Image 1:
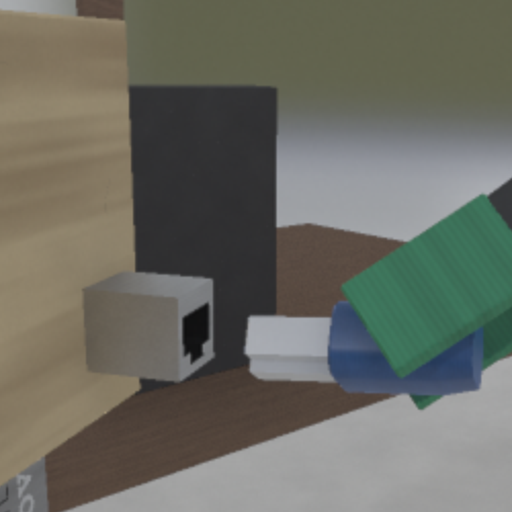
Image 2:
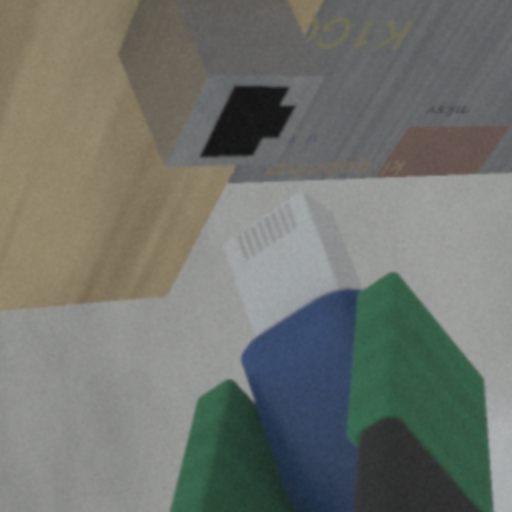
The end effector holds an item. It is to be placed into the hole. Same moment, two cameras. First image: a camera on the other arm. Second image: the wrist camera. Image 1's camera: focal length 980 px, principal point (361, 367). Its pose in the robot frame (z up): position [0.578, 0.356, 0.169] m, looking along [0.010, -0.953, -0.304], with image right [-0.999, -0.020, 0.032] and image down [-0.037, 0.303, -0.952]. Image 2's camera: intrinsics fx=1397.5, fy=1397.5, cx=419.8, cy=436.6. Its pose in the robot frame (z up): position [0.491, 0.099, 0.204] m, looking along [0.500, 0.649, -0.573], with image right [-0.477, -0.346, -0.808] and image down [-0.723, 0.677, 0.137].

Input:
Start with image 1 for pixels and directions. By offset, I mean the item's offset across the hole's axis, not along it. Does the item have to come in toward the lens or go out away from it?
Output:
out

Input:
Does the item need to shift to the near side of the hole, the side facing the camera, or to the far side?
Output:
far

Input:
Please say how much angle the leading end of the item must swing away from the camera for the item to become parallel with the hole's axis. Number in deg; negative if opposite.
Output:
-1

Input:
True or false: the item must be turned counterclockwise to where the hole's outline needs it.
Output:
True

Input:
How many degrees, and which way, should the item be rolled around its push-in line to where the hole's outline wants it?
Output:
32° counterclockwise.
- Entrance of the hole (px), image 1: (196, 328)
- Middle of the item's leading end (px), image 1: (256, 344)
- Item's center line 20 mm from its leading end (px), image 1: (369, 348)
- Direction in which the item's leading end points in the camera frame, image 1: [-0.97, -0.03, 0.23]
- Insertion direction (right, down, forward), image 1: [-0.97, -0.10, 0.21]
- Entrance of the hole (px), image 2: (244, 122)
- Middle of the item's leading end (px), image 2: (277, 226)
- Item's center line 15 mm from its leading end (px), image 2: (316, 332)
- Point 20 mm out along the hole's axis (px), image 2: (306, 260)
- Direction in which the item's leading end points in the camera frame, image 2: [-0.34, -0.86, 0.39]
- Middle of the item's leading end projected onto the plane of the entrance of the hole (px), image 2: (239, 141)
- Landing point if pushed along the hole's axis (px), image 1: (189, 337)
